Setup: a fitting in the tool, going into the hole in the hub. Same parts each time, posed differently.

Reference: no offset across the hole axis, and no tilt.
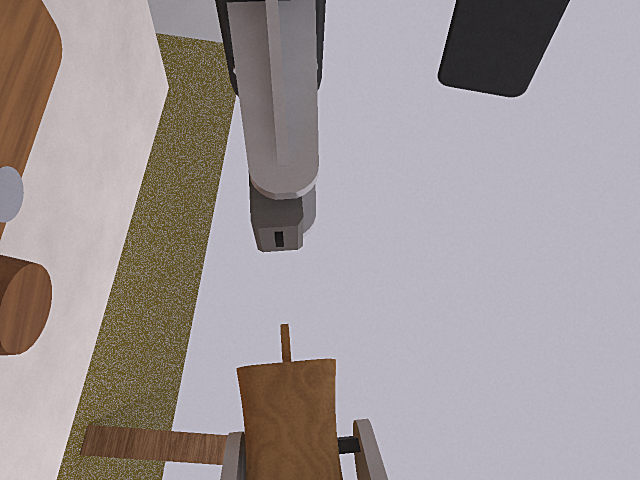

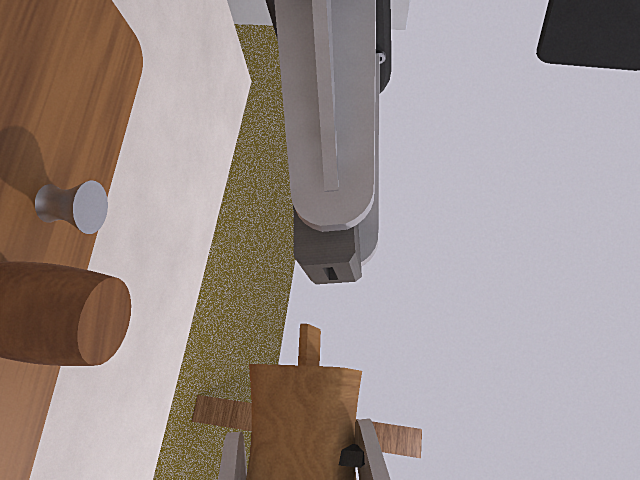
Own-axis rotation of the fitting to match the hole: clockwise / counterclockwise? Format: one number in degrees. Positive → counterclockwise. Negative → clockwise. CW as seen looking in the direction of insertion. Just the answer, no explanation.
-7

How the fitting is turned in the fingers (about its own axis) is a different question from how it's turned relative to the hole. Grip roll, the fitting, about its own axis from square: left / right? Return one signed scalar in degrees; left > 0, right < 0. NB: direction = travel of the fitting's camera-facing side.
19

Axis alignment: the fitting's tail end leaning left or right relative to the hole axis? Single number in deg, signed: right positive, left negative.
-4

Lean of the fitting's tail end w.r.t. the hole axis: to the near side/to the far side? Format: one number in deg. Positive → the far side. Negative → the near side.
2

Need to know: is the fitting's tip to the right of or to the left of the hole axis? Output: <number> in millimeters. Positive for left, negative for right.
5.2

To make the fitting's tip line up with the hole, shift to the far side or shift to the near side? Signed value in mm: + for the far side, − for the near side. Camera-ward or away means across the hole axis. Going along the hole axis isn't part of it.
-9.7
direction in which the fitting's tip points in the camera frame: [0.04, -0.95, 0.32]
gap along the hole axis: 10.4 mm

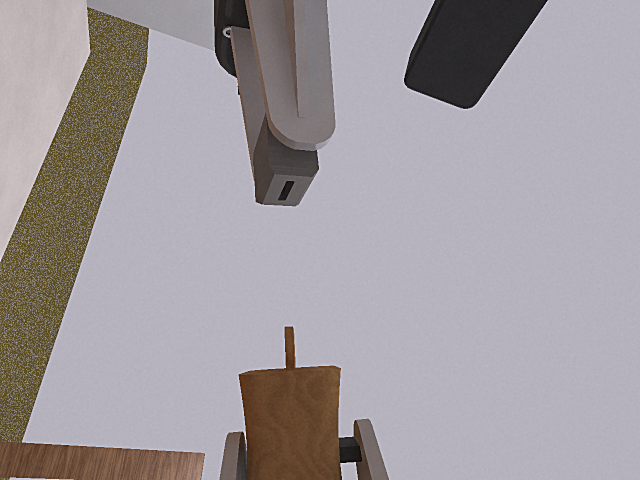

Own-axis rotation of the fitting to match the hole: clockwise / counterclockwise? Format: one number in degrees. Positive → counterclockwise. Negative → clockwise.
-16

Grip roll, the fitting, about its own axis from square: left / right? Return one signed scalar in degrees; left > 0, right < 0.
1

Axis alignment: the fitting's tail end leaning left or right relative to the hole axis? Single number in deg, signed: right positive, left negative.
-2

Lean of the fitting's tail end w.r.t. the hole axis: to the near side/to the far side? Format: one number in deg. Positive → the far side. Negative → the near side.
7

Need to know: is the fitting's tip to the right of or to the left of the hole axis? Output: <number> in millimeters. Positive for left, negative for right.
1.6

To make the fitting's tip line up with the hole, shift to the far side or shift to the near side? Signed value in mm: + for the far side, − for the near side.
0.4
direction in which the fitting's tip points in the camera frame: [-0.06, -0.96, 0.26]
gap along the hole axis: 37.4 mm

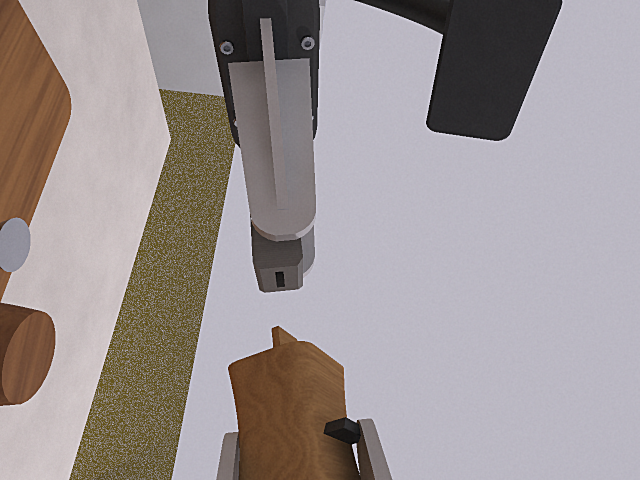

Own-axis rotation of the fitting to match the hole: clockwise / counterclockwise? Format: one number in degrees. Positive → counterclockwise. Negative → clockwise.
-26

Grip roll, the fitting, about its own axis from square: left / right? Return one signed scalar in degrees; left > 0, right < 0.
26

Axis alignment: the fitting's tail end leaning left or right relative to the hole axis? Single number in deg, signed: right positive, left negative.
2

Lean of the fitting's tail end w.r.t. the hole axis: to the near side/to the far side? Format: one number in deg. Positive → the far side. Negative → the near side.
-10

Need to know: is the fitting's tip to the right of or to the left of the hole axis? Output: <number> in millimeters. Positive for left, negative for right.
0.0

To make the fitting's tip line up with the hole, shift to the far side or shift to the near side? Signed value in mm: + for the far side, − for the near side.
0.1
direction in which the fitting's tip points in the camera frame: [-0.15, -0.77, 0.62]
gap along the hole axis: 15.4 mm

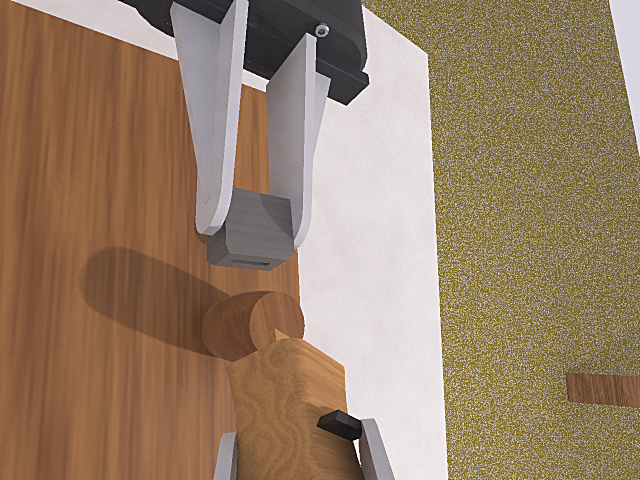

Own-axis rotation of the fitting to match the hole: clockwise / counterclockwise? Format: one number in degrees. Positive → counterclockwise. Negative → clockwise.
26

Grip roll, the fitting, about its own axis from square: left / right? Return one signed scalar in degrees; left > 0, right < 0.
32

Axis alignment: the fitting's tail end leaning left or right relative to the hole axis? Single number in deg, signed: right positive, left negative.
2

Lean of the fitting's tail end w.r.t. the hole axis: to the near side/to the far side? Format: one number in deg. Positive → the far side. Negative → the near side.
-22

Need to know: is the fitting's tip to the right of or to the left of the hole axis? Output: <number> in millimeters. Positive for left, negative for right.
-7.7

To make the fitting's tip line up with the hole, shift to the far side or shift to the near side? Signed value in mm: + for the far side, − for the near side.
-4.4
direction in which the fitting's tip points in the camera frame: [-0.16, -0.71, 0.68]
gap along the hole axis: 20.0 mm

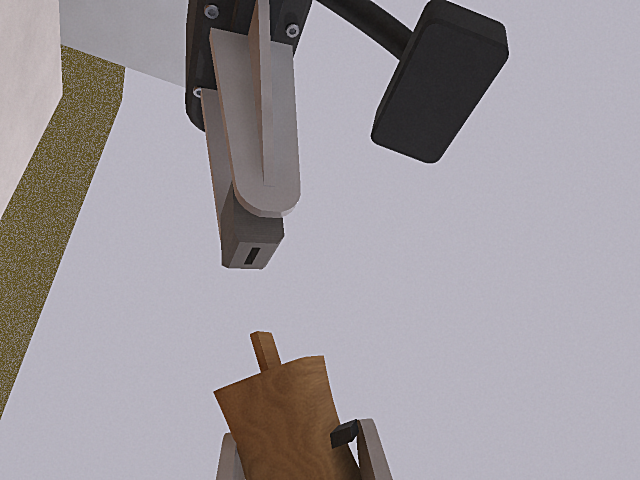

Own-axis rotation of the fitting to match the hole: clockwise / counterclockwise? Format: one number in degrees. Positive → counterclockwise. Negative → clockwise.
-35

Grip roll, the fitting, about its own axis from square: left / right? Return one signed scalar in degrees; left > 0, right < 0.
16

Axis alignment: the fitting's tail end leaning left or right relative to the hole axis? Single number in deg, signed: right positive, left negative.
13

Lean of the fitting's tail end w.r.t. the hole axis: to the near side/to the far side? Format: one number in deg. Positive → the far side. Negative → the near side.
6

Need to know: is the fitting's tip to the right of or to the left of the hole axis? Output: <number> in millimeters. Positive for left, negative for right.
-1.1

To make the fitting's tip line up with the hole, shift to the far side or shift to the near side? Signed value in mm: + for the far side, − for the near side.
4.4
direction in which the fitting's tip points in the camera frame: [-0.34, -0.89, 0.31]
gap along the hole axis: 22.7 mm

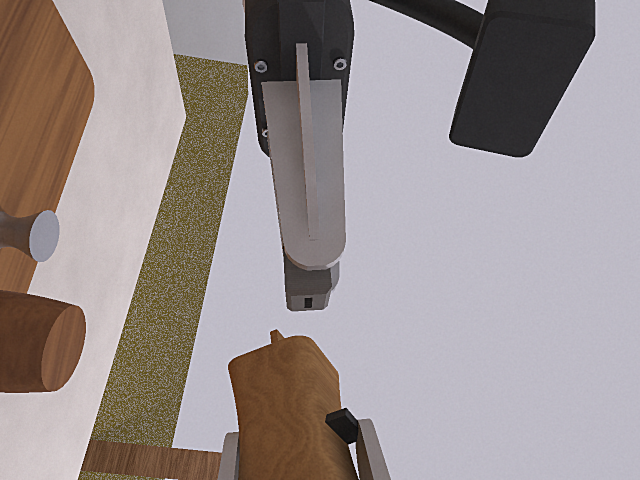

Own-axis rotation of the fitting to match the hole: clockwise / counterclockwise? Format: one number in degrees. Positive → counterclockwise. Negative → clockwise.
-21

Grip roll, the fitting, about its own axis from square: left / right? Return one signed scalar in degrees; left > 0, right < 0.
21

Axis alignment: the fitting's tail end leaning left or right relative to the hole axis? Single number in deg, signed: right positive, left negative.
6

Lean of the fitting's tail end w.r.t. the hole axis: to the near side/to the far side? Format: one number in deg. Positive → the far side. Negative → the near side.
-22

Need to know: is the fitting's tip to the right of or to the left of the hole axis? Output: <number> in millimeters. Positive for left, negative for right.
8.1

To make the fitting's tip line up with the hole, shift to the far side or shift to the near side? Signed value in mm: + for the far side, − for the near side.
8.3
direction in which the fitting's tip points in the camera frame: [-0.17, -0.67, 0.72]
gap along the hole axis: 11.9 mm
